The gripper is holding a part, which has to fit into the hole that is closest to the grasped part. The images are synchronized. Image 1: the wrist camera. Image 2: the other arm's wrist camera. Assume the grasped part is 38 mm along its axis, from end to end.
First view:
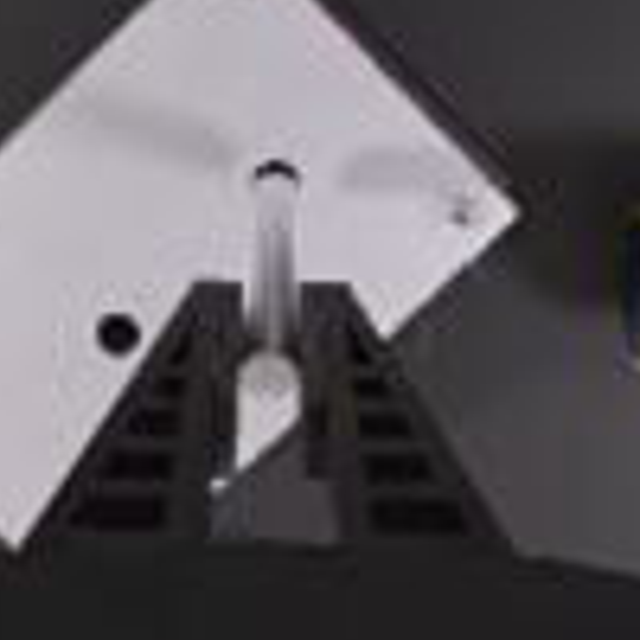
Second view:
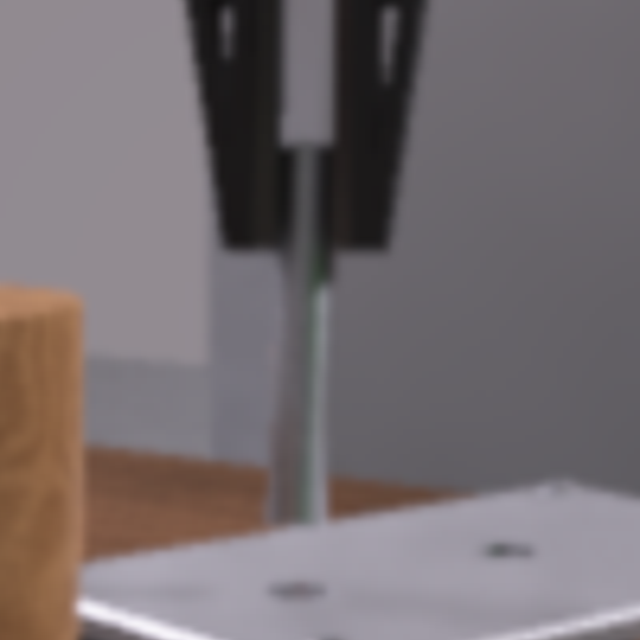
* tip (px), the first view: (276, 195)
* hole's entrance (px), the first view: (275, 184)
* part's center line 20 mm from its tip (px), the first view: (272, 283)
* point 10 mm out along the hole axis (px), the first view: (275, 202)
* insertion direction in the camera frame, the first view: [0.01, -0.17, 0.99]
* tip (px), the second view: (295, 525)
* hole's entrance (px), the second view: (296, 590)
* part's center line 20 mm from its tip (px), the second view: (303, 322)
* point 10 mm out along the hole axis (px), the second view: (296, 489)
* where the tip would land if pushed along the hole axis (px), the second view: (295, 590)
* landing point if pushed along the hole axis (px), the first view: (276, 184)
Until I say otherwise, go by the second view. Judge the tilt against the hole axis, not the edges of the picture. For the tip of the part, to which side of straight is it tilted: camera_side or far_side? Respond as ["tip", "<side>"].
["tip", "camera_side"]
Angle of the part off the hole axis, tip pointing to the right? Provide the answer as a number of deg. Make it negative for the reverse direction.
-3
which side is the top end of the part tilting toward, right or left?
right
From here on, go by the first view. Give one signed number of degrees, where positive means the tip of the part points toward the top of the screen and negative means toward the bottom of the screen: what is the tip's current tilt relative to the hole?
16
